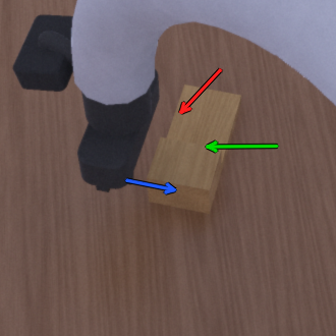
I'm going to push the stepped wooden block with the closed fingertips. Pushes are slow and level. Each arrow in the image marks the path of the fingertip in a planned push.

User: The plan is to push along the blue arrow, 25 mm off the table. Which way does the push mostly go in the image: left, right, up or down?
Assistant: right

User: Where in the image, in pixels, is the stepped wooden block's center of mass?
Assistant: [192, 155]

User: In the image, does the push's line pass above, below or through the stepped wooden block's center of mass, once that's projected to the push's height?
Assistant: Below it

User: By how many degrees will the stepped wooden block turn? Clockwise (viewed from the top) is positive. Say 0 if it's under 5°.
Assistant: -20
